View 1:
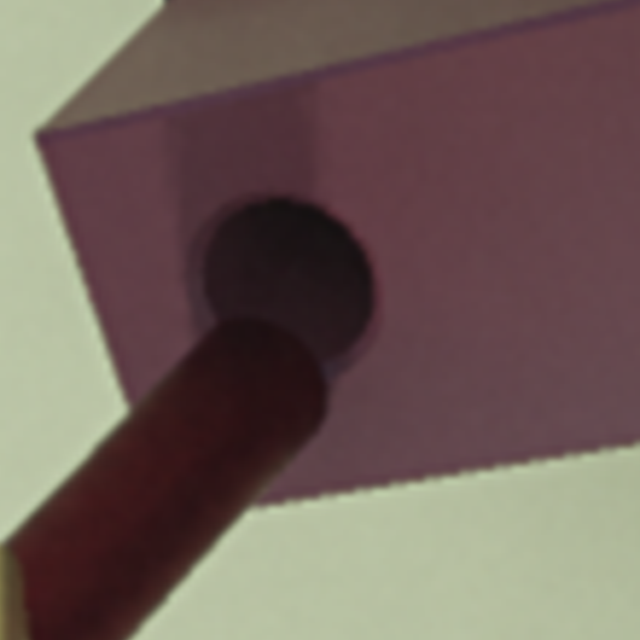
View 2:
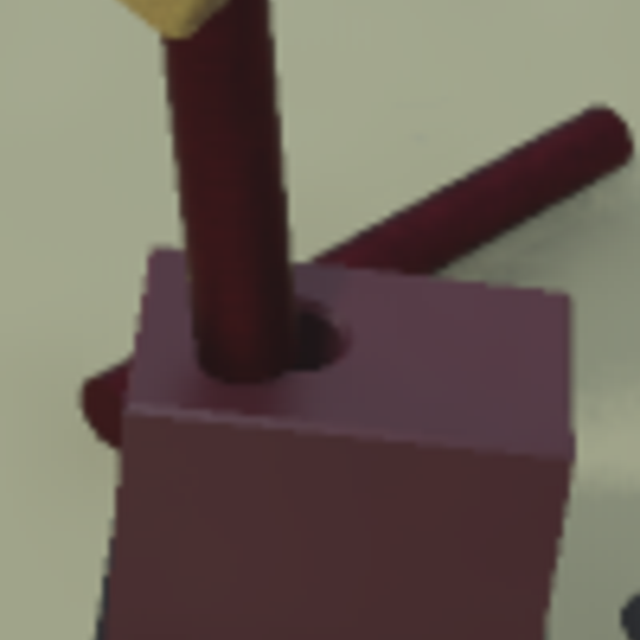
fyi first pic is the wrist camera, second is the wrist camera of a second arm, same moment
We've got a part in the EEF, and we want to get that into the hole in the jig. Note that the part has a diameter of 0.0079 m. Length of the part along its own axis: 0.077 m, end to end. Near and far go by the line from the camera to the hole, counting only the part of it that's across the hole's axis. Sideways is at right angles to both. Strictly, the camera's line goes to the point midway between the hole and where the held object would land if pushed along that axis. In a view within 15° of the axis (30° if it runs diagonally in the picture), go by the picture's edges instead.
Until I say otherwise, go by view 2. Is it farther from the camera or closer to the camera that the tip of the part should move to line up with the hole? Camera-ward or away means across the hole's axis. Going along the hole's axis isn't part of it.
Farther
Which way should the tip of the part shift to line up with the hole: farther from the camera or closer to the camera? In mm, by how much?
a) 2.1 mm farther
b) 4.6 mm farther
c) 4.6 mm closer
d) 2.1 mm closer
b
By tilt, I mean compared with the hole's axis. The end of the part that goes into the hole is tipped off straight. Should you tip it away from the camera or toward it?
toward
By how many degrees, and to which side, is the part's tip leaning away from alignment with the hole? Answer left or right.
9 degrees, right
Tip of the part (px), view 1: x=260, y=384
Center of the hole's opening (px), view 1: x=283, y=289
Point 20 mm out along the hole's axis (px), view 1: x=151, y=454
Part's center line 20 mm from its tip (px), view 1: x=79, y=578
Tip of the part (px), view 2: x=247, y=353
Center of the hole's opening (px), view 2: x=283, y=332
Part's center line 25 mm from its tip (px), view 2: x=220, y=73
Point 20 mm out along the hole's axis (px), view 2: x=308, y=110
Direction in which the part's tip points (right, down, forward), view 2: [-0.02, 0.79, 0.62]
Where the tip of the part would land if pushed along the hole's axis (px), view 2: x=247, y=362
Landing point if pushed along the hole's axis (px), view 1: x=265, y=378
